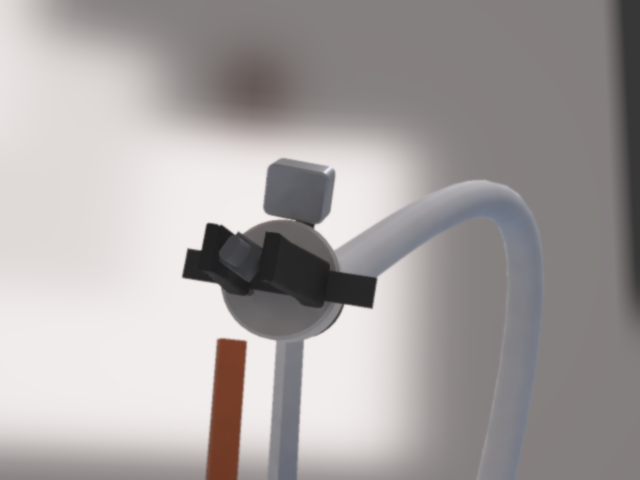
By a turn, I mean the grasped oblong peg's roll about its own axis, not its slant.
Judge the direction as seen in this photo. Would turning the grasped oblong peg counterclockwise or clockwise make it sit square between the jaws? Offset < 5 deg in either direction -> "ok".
counterclockwise
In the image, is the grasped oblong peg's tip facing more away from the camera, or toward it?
toward
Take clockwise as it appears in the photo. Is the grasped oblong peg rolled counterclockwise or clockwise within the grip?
clockwise
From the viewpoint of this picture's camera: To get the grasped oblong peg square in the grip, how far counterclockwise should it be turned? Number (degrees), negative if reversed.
26
